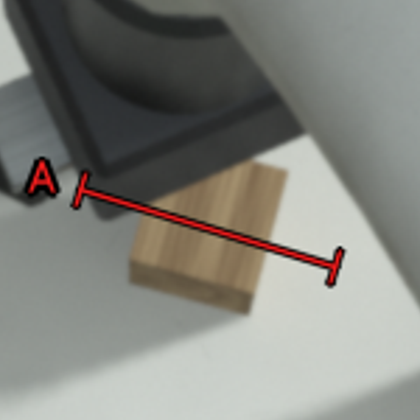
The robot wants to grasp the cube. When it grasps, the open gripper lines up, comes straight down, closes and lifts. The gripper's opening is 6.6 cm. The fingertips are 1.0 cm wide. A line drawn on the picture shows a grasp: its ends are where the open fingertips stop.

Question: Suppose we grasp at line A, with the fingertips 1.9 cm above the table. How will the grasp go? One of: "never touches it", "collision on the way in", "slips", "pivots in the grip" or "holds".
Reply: holds
